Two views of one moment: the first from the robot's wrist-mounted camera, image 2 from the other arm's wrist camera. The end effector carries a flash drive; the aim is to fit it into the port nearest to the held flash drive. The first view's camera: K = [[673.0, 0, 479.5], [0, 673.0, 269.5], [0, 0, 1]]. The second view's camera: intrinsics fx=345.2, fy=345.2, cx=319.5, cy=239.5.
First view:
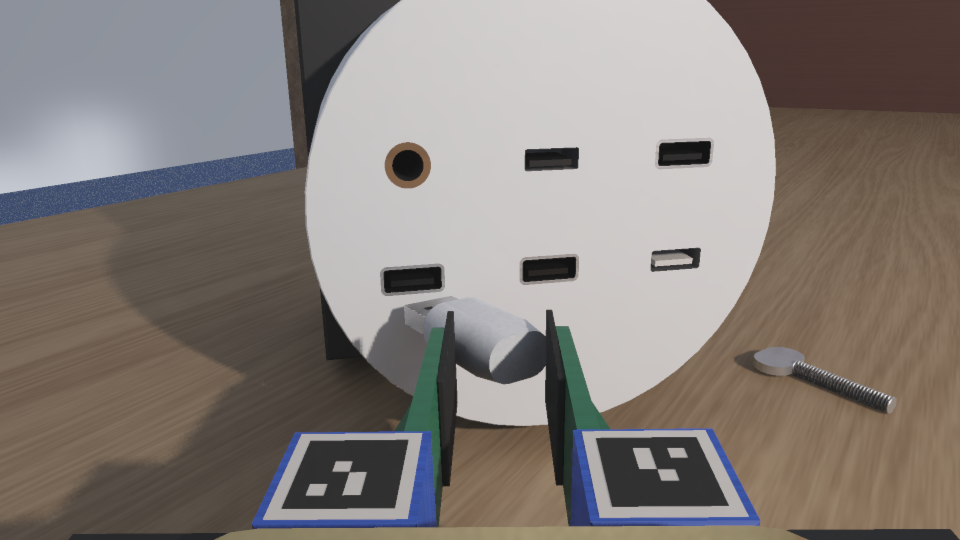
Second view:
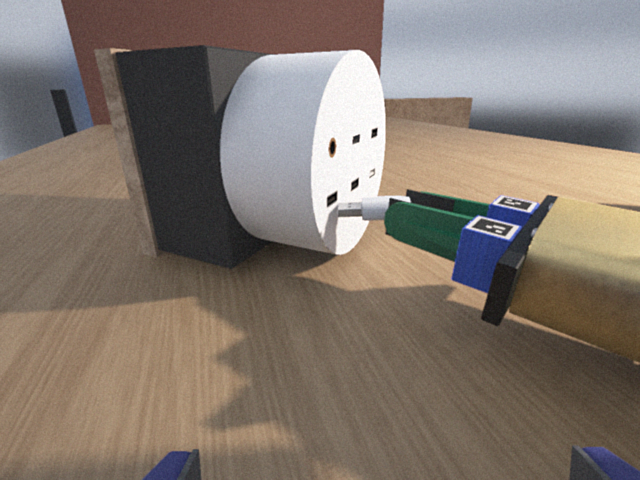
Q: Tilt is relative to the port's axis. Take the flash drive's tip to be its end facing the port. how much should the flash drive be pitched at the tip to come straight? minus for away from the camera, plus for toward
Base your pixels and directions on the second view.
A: -17°
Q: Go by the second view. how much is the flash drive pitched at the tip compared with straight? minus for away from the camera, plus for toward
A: +17°
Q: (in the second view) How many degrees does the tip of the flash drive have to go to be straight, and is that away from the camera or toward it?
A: 17°, away from the camera
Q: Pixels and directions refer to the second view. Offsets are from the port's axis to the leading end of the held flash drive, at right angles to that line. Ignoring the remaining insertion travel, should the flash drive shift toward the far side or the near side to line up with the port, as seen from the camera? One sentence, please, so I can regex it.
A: It should shift toward the near side.
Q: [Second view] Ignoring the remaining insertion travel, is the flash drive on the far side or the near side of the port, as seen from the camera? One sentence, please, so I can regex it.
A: It is on the far side.
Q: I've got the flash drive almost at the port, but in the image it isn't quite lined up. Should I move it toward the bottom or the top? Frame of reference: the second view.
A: top
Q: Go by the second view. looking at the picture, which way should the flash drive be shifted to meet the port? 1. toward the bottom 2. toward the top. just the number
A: 2
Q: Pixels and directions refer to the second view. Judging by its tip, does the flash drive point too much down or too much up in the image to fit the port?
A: down
